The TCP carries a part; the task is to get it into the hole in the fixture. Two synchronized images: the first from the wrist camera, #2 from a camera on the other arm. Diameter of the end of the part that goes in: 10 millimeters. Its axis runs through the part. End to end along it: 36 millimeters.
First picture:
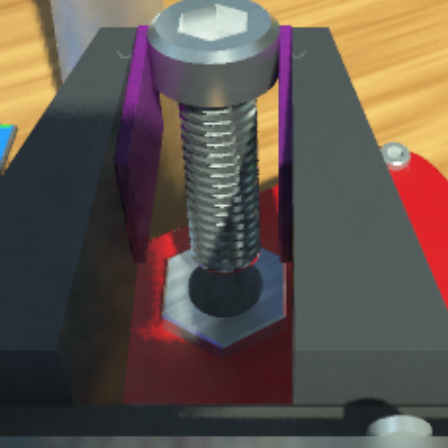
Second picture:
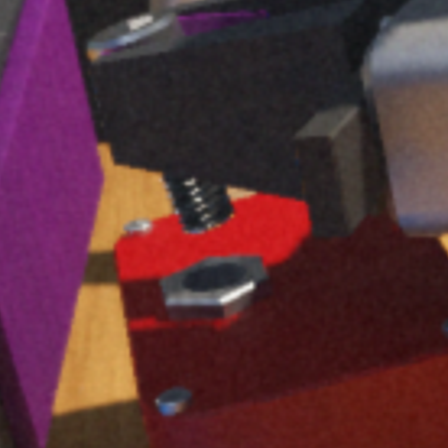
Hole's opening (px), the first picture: (225, 285)
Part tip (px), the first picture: (225, 250)
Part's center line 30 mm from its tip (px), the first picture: (215, 66)
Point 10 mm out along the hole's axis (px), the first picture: (221, 244)
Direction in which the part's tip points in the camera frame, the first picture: [0.00, 0.82, 0.58]
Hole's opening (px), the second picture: (214, 277)
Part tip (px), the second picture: (209, 222)
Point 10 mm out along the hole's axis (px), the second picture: (201, 224)
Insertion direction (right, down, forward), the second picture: [0.15, 0.92, 0.37]
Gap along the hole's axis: 10 mm
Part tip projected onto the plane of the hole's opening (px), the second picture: (222, 275)
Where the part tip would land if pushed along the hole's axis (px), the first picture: (229, 292)

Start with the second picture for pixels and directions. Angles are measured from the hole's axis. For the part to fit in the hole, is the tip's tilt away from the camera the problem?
No

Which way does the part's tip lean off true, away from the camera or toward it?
Toward

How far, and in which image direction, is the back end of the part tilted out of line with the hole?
8.7° to the left

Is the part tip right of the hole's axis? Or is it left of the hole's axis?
Right

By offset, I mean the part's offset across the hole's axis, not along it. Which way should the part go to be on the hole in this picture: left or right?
left

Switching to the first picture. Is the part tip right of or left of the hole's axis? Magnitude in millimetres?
0 mm
